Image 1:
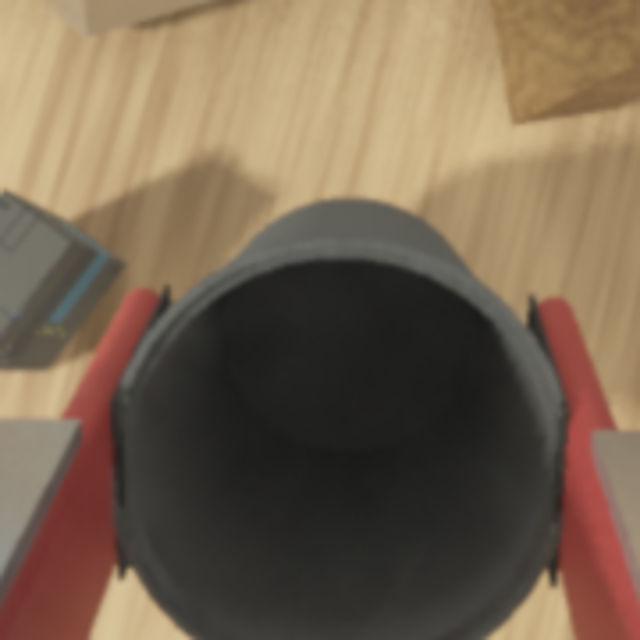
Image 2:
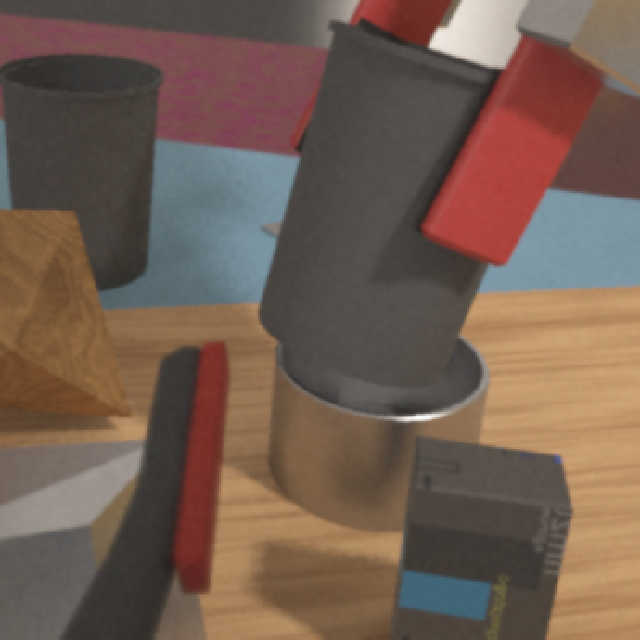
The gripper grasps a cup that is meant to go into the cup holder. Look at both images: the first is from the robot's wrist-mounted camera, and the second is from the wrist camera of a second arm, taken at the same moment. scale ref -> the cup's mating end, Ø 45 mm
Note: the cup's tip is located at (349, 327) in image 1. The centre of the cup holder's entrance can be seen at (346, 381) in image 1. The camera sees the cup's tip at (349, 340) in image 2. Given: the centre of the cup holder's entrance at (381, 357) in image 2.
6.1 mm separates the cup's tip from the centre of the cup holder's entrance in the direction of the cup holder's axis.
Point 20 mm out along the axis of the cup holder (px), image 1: (343, 383)
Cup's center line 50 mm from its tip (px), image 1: (343, 418)
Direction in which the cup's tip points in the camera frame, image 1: [-0.02, -0.11, 0.99]
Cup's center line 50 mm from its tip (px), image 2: (419, 136)
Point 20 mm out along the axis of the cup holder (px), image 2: (390, 281)
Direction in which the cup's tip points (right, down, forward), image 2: [-0.29, 0.93, 0.21]
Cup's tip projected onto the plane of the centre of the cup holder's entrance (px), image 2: (347, 363)
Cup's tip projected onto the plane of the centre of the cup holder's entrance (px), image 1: (350, 328)
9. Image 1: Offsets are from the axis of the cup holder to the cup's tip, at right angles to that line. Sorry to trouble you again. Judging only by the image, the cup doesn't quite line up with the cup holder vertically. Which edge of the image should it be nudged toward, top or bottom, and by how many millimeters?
Bottom, 9.2 mm
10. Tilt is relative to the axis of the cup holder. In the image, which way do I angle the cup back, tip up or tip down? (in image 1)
Tip down
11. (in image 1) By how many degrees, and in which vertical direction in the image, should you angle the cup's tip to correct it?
15° down
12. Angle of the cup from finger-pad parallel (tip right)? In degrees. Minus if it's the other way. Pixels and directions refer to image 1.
-1
